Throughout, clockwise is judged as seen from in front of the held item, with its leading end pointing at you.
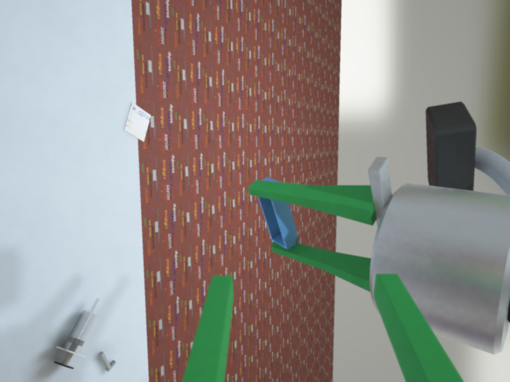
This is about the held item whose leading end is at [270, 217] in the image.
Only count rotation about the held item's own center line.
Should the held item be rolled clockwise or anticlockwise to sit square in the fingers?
clockwise
